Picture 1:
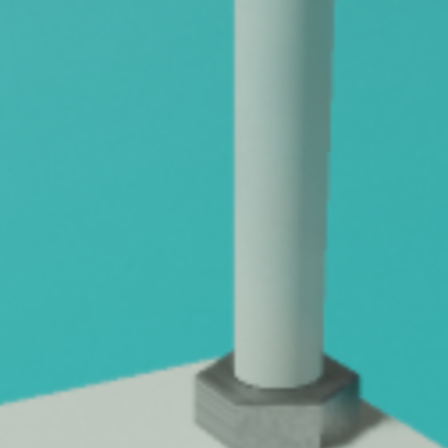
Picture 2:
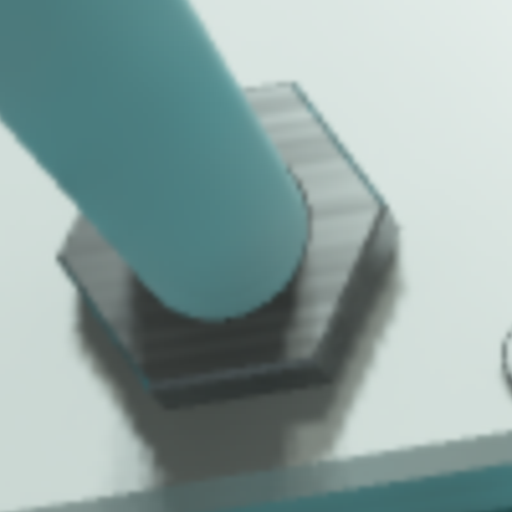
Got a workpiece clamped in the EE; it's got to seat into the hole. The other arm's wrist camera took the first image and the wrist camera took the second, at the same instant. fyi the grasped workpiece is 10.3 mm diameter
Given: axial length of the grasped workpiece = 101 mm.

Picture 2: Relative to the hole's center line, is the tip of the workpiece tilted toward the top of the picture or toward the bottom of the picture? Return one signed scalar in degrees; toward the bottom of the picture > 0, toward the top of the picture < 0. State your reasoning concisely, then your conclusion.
Tip at (220, 231)
30 mm back along its center line: (120, 92)
If it were straight, that would be at (121, 92)
The difference has a component of 0.7 px toward the bottom of the picture
At about 19.68 px/mm, that's 0.7 / 19.68 = 0.0 mm
Its upper end leans asin(0.0 / 30) = 0° that way
Answer: 0
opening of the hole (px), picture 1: (277, 373)
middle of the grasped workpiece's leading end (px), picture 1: (278, 371)
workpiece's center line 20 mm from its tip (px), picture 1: (281, 199)
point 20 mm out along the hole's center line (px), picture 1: (280, 200)
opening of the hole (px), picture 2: (221, 230)
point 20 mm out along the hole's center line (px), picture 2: (159, 142)
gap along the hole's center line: 0.2 mm
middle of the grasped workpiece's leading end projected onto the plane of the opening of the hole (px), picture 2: (221, 232)
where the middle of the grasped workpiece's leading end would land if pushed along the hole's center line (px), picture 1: (278, 372)
